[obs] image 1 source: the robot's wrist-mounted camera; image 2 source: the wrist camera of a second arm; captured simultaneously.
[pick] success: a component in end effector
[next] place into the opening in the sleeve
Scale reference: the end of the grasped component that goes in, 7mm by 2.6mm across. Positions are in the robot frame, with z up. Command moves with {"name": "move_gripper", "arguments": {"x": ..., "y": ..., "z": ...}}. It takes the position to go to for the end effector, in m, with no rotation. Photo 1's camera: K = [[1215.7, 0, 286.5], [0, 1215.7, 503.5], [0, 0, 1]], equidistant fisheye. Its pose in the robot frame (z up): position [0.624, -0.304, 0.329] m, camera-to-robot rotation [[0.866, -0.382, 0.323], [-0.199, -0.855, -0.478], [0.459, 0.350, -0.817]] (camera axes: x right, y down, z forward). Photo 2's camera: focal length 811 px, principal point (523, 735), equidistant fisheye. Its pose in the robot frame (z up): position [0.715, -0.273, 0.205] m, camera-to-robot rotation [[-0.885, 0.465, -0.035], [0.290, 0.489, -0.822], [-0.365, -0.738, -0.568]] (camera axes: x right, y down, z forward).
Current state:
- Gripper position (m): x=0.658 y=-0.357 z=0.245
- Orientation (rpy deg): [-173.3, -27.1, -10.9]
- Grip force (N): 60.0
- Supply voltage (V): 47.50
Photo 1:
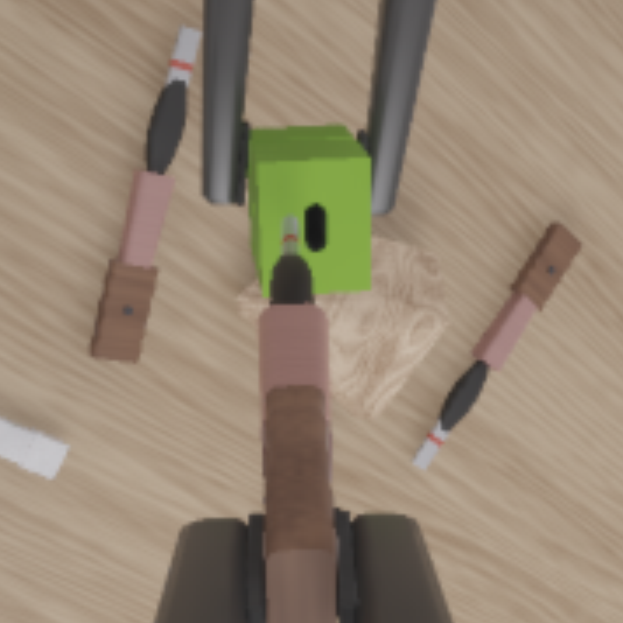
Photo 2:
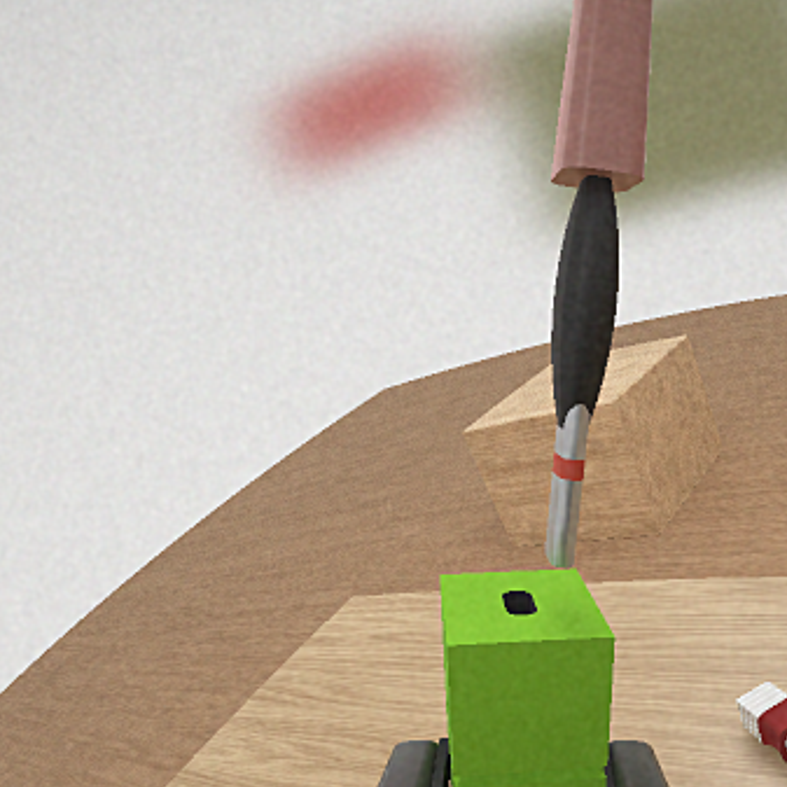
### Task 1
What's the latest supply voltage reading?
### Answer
47.50 V
